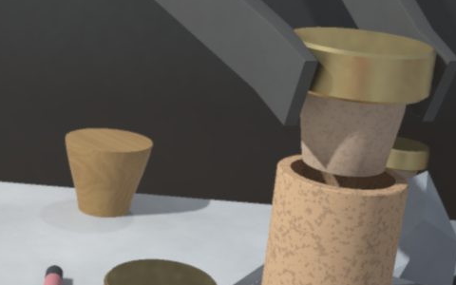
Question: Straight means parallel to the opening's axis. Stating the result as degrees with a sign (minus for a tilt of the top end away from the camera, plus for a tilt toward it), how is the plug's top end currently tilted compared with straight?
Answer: +3°
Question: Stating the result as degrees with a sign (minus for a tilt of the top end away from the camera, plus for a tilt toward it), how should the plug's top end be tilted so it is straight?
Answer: -3°
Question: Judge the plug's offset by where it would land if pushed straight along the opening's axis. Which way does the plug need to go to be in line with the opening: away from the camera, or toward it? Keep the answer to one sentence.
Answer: It needs to go toward the camera.
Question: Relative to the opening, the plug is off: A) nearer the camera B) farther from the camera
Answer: B
